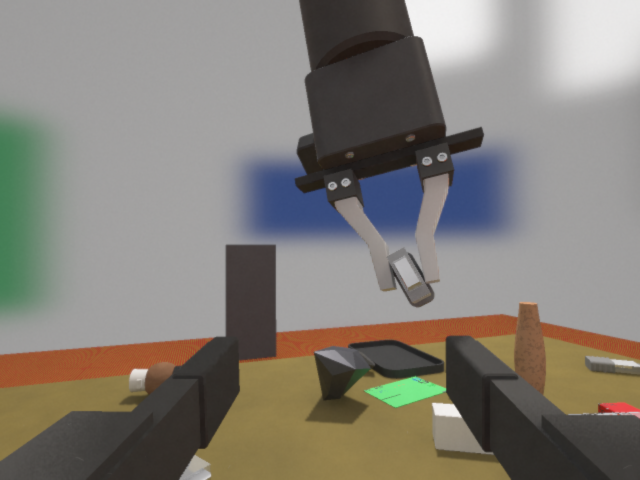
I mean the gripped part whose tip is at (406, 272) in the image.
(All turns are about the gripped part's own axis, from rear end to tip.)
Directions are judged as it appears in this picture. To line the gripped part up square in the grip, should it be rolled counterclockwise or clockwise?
Clockwise
